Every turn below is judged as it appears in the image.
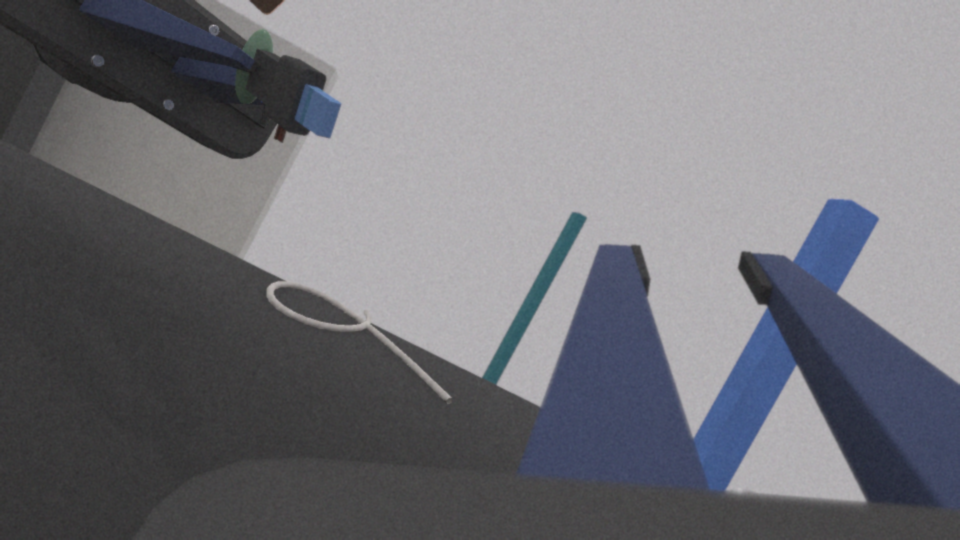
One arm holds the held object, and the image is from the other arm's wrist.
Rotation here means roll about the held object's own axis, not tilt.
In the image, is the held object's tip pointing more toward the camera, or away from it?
Toward

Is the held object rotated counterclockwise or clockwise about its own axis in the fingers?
Counterclockwise

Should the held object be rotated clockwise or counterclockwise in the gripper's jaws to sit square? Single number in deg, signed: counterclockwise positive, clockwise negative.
-20
